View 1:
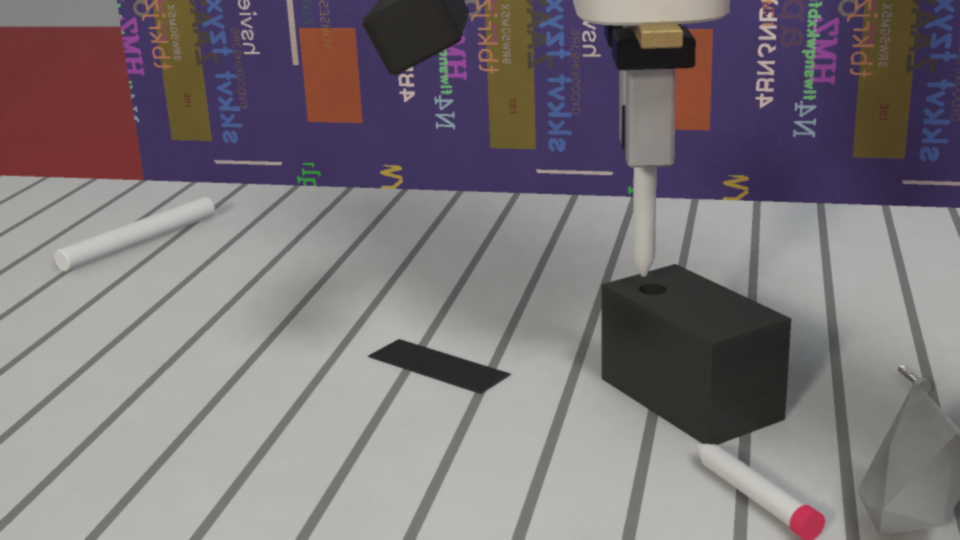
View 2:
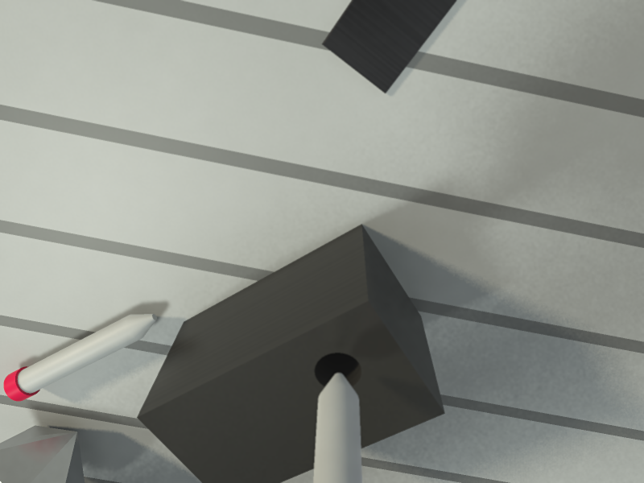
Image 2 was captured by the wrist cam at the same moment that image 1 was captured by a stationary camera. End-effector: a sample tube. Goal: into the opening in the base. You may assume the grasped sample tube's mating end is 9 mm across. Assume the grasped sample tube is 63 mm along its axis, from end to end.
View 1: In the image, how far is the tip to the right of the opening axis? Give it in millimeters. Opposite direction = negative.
-3.7
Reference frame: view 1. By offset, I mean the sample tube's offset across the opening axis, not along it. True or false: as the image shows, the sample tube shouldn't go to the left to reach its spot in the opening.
True
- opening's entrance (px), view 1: (652, 289)
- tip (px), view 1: (643, 275)
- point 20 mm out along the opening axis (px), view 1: (653, 244)
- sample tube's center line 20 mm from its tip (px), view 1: (644, 230)
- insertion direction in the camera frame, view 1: [0.04, 0.93, 0.37]
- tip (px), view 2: (338, 376)
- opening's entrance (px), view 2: (337, 371)
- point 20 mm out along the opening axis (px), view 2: (337, 433)
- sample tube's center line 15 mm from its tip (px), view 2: (338, 424)
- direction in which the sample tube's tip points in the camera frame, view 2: [0.04, -0.43, 0.90]
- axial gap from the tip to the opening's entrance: 6.2 mm
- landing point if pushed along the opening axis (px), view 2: (339, 359)
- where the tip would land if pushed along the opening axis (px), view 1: (643, 289)
